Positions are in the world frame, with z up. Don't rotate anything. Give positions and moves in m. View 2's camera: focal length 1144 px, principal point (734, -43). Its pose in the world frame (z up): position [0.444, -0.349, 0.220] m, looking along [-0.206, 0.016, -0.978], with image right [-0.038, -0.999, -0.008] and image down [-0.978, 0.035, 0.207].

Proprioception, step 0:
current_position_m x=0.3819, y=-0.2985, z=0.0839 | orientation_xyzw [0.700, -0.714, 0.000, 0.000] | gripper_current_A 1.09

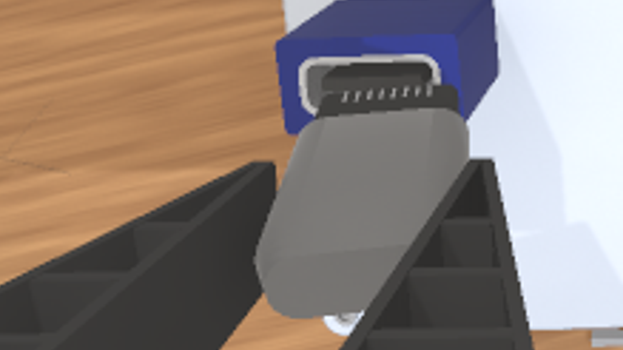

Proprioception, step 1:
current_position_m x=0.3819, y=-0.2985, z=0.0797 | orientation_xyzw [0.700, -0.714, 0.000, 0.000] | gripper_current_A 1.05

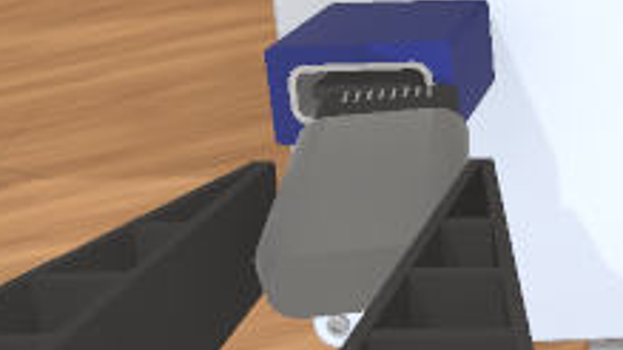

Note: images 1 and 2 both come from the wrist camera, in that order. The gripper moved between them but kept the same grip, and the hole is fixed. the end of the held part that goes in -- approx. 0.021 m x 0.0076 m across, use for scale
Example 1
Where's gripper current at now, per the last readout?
1.05 A
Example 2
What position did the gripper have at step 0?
x=0.3819, y=-0.2985, z=0.0839
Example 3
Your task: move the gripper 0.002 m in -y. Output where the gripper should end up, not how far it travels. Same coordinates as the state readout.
x=0.3819, y=-0.3005, z=0.0797
